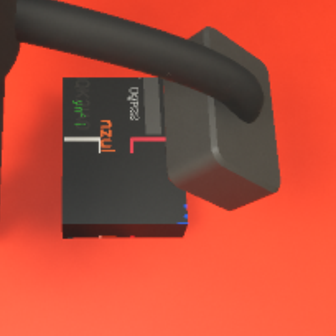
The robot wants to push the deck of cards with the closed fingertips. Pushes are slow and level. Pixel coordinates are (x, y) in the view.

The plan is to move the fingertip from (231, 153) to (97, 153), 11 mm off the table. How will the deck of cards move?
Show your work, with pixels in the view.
In the view, it goes mostly left.
The center of mass is at (121, 155).
The push's line passes through the center of mass.
Pushing left, through the center of mass, slides it with almost no turn.
Answer: It slides along with almost no turn.
